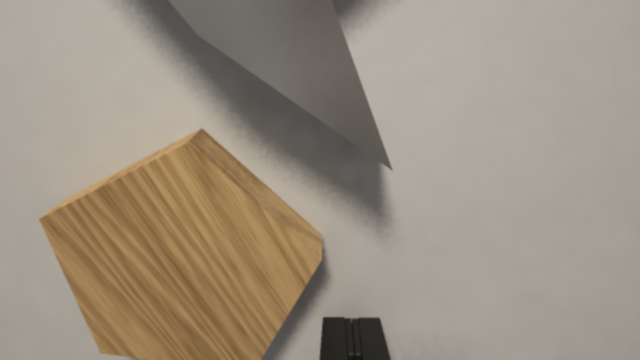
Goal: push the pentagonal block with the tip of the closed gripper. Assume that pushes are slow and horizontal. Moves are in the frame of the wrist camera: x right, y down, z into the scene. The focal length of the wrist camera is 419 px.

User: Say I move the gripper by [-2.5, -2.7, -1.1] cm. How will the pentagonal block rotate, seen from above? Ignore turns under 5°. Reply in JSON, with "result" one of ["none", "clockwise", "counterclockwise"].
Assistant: {"result": "counterclockwise"}

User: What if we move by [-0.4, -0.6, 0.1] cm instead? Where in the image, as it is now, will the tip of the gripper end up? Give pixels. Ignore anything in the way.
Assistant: [338, 309]

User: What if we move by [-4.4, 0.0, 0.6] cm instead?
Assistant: [216, 324]
